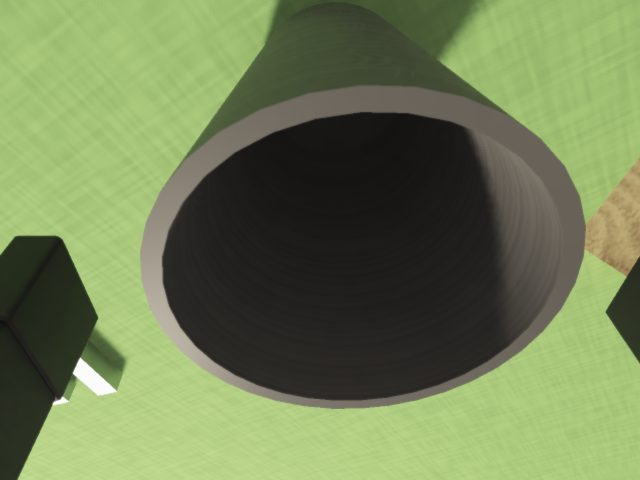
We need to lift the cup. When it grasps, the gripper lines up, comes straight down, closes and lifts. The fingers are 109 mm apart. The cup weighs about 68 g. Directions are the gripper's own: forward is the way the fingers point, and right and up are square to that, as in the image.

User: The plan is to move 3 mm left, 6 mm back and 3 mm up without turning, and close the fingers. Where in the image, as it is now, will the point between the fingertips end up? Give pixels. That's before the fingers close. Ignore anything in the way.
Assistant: (345, 287)

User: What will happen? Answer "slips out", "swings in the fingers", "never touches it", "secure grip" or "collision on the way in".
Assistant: secure grip

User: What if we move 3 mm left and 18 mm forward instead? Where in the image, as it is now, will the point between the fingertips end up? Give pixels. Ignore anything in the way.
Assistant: (336, 222)

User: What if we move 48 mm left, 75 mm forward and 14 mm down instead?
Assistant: (197, 155)
